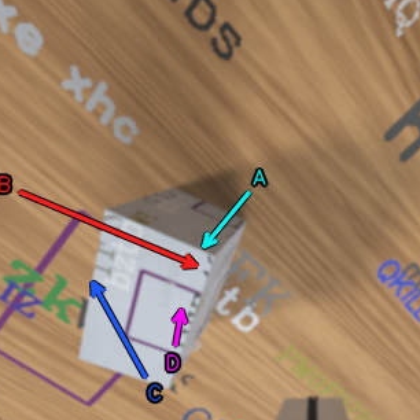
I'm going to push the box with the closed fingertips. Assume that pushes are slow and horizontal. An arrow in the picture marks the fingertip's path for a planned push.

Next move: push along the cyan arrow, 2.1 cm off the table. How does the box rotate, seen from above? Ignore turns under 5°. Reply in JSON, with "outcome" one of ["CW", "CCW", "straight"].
{"outcome": "straight"}
